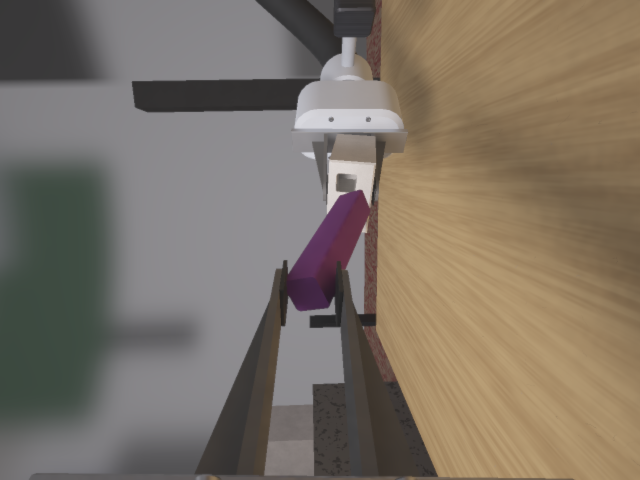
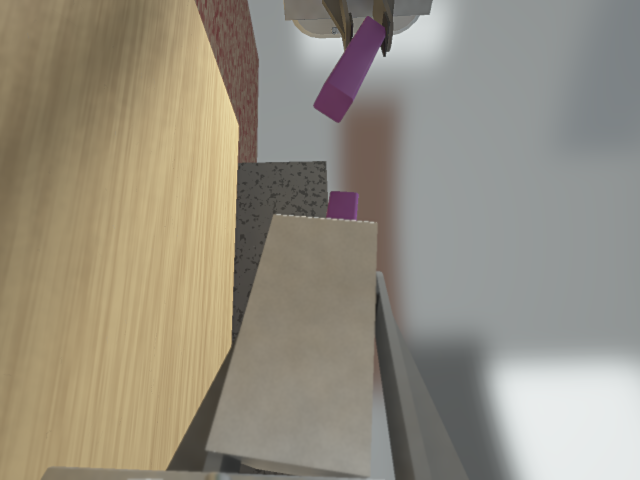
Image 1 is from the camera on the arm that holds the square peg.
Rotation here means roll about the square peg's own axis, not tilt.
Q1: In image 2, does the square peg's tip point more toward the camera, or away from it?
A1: Toward
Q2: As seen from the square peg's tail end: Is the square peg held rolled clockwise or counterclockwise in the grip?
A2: Counterclockwise
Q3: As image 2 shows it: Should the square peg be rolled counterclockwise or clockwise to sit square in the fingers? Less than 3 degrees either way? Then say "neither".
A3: Counterclockwise
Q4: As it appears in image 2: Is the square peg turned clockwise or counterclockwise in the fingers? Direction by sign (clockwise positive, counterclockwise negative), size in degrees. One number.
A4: 27
